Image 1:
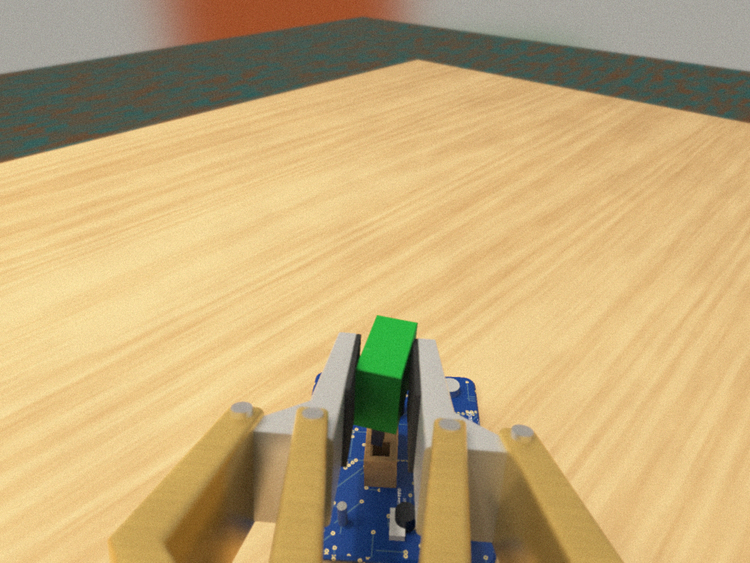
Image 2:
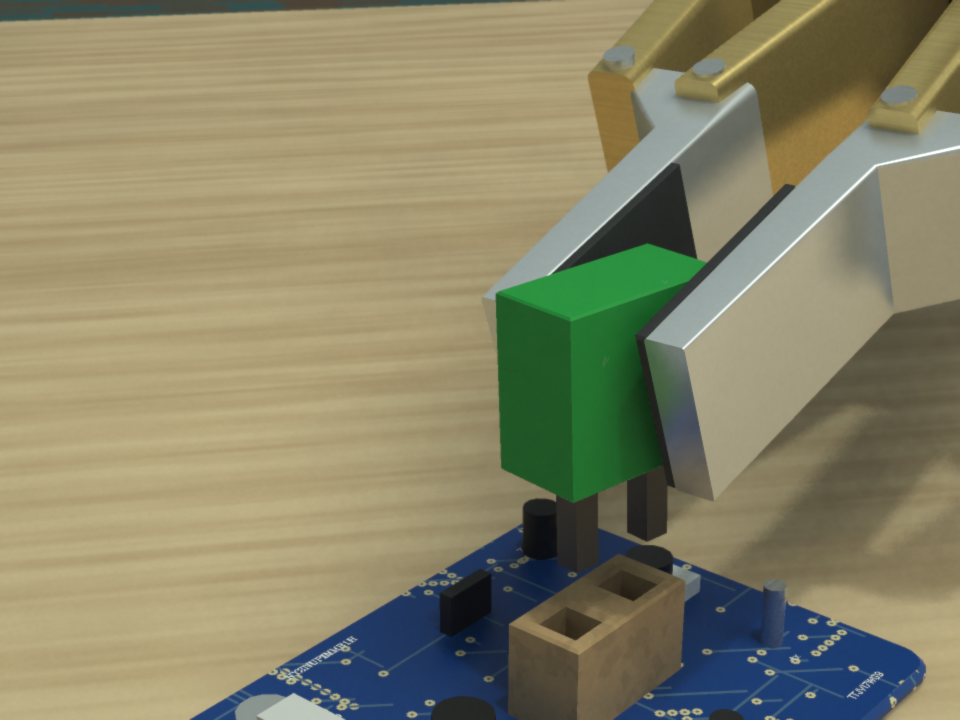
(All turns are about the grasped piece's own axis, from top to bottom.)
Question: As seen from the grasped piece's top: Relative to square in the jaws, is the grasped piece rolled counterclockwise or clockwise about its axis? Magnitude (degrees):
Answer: Clockwise, 10 deg

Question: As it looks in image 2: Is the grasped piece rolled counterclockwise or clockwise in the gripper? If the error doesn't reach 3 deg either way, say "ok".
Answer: Clockwise

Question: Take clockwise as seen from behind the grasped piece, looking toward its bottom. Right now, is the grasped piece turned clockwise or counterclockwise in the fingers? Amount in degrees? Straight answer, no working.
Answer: Clockwise, 10 deg

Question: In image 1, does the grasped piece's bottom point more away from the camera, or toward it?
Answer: Away
